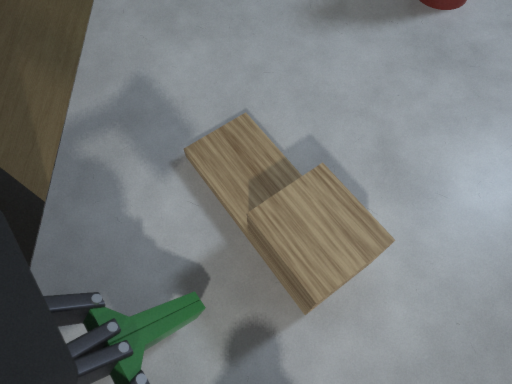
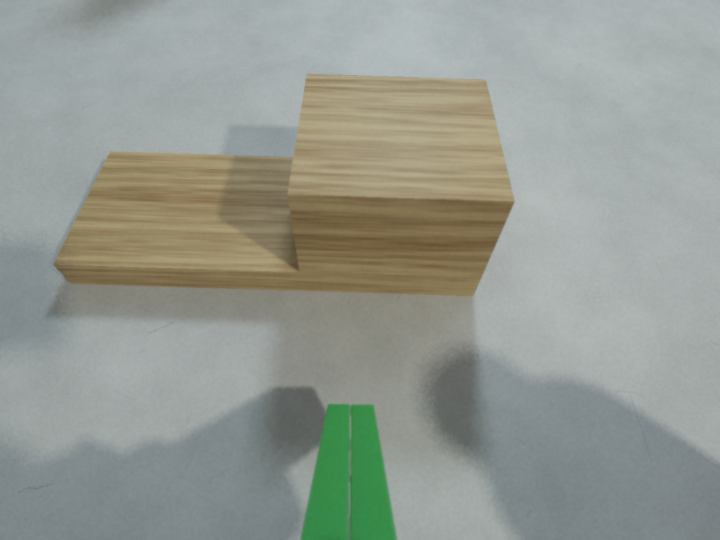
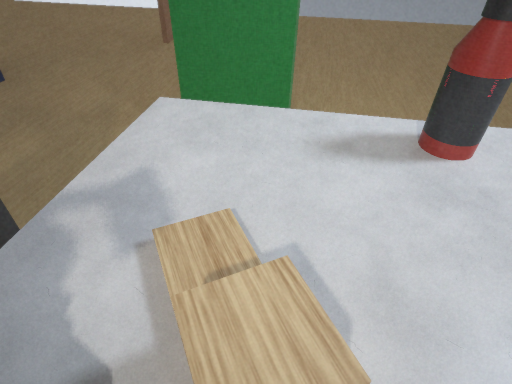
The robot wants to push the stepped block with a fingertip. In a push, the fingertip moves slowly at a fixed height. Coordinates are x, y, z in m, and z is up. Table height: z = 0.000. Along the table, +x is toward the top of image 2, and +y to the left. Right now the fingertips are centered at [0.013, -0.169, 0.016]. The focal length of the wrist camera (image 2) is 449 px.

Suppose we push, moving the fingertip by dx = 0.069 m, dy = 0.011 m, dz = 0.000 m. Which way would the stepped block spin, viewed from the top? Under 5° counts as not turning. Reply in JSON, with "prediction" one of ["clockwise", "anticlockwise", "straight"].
{"prediction": "clockwise"}

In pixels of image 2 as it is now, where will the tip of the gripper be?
[318, 211]

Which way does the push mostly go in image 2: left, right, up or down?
up

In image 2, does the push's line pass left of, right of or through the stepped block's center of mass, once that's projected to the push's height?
Left of it
